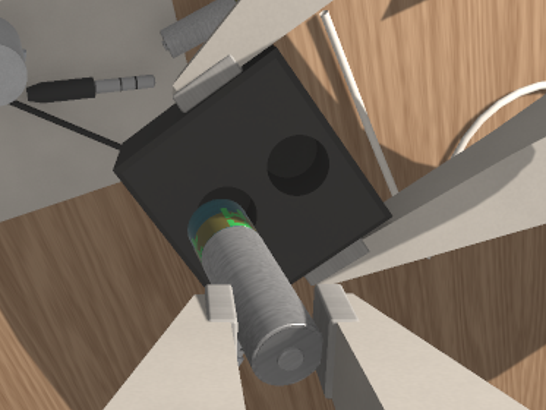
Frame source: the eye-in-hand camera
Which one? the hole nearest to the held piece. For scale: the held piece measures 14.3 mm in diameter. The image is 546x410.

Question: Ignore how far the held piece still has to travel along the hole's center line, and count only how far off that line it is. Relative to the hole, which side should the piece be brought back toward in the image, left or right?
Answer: Right
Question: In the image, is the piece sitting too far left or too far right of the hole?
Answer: Left
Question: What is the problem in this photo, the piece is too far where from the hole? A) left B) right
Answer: A
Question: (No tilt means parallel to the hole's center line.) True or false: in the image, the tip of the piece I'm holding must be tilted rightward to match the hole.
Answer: True
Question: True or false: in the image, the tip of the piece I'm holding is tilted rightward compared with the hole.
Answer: False
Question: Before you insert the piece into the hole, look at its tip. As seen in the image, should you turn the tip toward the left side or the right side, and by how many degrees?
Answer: The right side, 10.8 degrees
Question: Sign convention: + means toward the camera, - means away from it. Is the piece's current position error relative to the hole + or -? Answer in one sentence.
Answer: The error is +.
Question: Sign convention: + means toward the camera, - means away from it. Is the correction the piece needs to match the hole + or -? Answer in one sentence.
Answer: The correction is -.
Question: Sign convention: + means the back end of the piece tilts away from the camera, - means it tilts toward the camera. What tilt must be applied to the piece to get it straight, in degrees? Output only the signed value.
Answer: -15.1
